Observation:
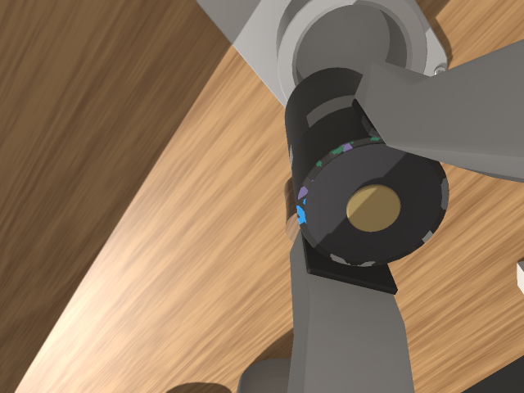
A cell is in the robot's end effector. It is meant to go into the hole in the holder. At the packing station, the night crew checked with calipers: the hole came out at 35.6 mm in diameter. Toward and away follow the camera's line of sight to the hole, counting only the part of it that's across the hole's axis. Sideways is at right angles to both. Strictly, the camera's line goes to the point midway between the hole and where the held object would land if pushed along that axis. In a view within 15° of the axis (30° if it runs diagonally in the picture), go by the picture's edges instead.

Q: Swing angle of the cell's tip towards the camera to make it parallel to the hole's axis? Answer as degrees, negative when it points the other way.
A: +2.1

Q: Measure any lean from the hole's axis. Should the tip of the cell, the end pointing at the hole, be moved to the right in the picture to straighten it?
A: Yes

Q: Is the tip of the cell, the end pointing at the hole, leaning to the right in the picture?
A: No

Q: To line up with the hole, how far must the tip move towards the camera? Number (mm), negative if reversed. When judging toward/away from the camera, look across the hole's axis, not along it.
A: +13.0

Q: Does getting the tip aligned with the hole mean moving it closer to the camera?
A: yes

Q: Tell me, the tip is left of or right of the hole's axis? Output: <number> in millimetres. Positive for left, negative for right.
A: +12.0
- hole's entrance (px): (351, 64)
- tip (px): (333, 116)
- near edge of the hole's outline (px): (329, 12)
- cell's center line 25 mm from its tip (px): (345, 144)
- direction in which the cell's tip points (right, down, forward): [0.00, -0.48, 0.88]
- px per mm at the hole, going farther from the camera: 3.0
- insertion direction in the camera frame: [0.01, -0.53, 0.85]
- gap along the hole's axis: 0.9 mm
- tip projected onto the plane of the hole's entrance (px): (332, 115)
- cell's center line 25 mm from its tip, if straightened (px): (343, 148)
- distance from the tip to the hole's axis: 17.7 mm
